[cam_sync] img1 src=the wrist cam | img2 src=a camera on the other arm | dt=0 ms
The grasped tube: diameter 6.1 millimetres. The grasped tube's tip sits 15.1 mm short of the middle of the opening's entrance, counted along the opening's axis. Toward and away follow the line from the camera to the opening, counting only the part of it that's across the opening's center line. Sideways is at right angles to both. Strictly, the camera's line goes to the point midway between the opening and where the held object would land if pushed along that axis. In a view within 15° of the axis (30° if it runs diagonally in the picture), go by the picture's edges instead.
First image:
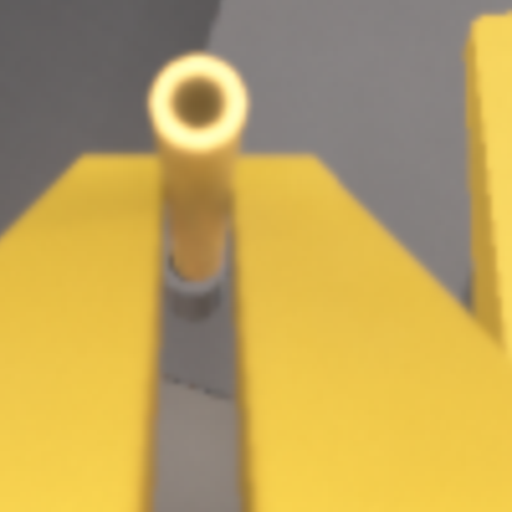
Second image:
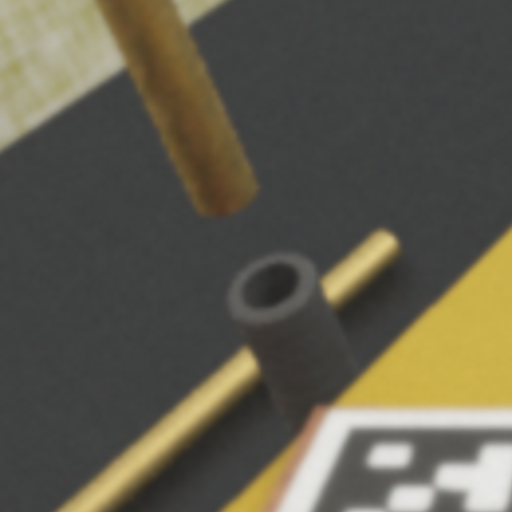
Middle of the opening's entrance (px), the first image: (192, 257)
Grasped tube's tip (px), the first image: (197, 256)
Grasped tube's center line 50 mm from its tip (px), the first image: (197, 212)
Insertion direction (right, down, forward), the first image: [-0.01, 0.23, 0.97]
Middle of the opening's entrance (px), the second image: (270, 285)
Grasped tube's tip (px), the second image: (226, 194)
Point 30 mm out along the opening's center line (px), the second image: (173, 78)
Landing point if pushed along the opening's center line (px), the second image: (273, 293)
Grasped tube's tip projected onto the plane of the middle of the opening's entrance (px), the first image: (197, 265)

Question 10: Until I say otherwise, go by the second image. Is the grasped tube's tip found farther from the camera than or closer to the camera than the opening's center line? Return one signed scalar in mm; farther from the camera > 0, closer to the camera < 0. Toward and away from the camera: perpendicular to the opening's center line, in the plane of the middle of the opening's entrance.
-1
